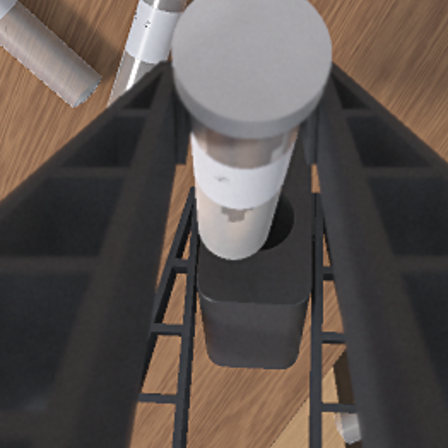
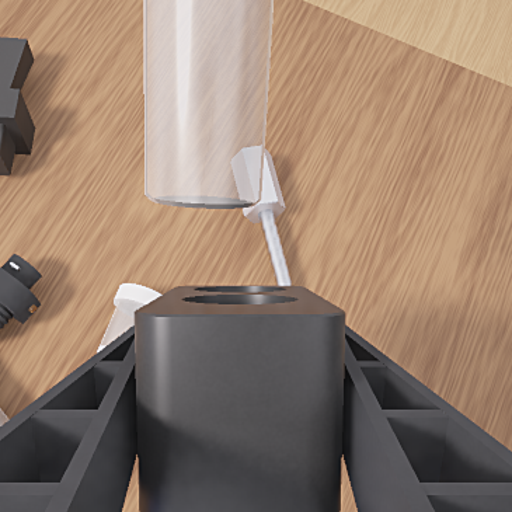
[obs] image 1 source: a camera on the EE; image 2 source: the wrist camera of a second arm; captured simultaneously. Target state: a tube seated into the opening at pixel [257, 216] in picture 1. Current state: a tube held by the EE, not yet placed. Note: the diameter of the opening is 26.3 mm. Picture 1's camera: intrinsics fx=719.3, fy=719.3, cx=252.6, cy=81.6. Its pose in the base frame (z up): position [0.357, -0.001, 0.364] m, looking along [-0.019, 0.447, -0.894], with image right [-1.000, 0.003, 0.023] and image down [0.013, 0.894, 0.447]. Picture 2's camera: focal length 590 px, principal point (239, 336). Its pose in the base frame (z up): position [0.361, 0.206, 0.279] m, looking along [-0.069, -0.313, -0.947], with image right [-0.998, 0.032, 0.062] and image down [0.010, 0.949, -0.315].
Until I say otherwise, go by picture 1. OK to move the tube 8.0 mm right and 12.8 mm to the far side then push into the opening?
No. Swing the tube's back end 2 deg left and 11 deg to the far side, pivoting on its leading end. Then make that move, and slide it straight in.
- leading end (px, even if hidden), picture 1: (233, 224)
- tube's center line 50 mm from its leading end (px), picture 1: (238, 176)
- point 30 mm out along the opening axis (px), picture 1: (258, 174)
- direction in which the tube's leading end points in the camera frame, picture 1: [-0.05, 0.43, 0.90]
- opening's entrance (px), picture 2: (239, 298)
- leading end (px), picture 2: (203, 201)
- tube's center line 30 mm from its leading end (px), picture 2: (208, 32)
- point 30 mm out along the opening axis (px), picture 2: (239, 161)
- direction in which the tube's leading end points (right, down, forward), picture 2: [-0.05, 0.94, 0.33]
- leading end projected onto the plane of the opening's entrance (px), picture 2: (204, 304)
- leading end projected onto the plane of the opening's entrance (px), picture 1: (234, 250)
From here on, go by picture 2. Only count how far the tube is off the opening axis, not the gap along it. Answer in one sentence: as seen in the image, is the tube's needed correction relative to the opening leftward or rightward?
Its needed correction is rightward.
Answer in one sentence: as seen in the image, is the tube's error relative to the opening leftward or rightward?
Its error is leftward.
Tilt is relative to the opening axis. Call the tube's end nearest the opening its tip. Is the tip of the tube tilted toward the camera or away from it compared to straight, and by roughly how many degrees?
Away from the camera, 11°
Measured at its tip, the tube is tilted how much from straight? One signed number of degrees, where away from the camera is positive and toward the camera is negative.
+11°
